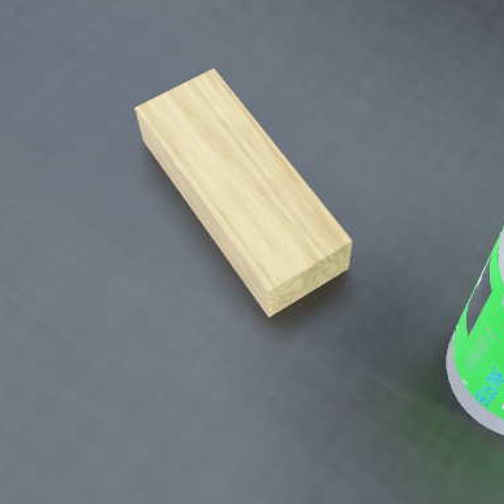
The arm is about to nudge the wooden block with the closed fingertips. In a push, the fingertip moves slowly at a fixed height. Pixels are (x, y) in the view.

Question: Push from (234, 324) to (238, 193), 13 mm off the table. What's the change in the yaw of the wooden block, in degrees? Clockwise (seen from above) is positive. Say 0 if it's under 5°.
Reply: -12
